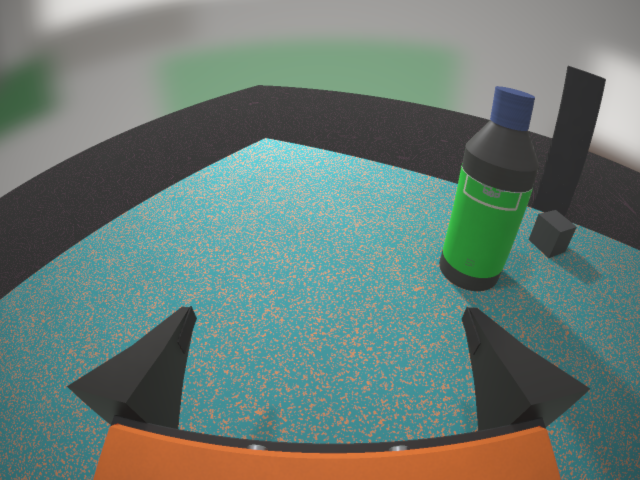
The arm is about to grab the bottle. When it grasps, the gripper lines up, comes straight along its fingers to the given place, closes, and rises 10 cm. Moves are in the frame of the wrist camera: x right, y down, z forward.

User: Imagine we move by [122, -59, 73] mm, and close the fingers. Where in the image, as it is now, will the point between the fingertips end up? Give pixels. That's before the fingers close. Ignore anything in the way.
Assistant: [507, 194]

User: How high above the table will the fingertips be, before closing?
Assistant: 86 mm

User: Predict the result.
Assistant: It slips out as the fingers close.

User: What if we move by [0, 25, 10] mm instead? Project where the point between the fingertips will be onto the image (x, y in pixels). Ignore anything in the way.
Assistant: [328, 367]

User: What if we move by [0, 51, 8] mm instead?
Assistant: [327, 423]

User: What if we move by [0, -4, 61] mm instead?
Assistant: [326, 284]

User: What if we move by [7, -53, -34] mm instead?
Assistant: [360, 149]
